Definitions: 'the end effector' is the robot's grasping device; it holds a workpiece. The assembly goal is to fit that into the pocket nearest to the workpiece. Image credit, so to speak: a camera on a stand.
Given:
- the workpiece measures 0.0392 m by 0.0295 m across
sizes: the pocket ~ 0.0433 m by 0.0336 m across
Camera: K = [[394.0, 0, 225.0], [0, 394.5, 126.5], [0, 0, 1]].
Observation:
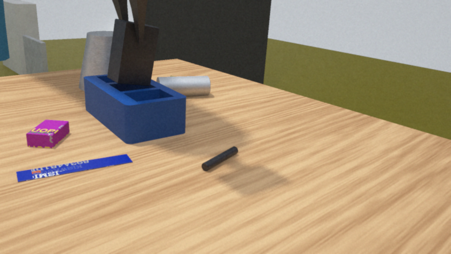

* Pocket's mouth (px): (132, 85)
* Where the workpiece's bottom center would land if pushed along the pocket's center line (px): (128, 86)
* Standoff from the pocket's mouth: 4.9 mm
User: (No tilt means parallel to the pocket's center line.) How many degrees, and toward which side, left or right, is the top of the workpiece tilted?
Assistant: 9 degrees, right
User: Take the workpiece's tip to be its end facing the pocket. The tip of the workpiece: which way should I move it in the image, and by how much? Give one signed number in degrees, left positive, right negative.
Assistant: -9°
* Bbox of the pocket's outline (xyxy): [108, 80, 156, 91]
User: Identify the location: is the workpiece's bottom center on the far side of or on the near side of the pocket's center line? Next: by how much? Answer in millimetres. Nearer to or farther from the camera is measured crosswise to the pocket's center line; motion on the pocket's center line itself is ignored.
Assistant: Hard to tell from this view: probably between 16.0 mm to the near side and 2.0 mm to the far side. A closer look or another angle would help.
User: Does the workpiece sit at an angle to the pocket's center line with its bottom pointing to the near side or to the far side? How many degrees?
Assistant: 4° to the near side
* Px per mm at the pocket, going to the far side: 0.2
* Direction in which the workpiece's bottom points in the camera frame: [-0.20, 0.95, 0.23]
